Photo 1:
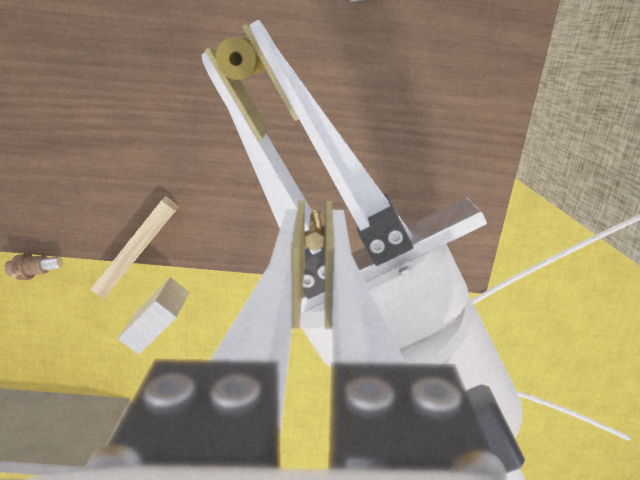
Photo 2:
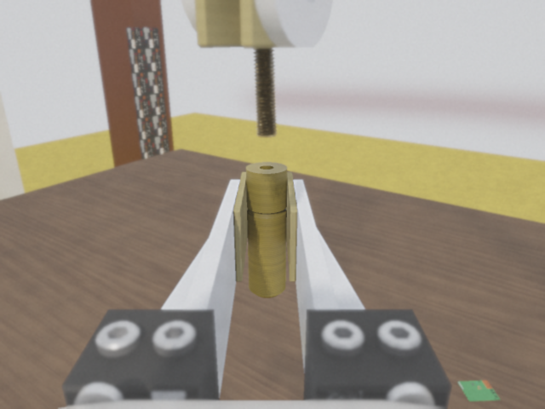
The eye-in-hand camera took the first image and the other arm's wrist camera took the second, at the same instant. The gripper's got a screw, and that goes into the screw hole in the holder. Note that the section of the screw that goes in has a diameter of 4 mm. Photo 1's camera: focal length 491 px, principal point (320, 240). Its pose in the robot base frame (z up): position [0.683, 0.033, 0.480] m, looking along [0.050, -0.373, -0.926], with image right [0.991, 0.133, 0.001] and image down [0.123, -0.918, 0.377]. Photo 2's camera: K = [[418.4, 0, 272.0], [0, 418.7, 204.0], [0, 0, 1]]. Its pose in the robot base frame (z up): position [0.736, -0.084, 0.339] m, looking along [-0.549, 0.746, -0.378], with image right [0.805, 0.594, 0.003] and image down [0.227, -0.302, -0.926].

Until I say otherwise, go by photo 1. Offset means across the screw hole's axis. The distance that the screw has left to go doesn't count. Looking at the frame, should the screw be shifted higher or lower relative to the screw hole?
Higher
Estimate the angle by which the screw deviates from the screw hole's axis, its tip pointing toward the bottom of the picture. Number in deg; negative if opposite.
-3
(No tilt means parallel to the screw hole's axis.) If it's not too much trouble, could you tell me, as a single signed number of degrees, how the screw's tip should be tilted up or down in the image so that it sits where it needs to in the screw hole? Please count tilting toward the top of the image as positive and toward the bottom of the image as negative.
-3°
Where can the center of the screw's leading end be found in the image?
(315, 214)
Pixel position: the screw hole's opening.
(235, 58)
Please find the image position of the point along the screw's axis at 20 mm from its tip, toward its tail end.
(314, 239)
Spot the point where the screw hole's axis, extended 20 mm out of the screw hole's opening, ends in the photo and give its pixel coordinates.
(224, 60)
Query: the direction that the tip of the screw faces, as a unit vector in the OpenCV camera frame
[0.01, -0.42, 0.91]
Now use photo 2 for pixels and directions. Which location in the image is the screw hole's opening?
(266, 167)
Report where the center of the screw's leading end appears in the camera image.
(266, 135)
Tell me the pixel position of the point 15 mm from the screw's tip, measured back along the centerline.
(263, 50)
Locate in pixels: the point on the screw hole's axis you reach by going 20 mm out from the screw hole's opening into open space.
(266, 106)
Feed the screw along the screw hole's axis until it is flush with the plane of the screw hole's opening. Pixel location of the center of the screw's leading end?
(267, 244)
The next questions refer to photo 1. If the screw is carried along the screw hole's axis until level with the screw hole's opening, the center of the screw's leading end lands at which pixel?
(316, 195)
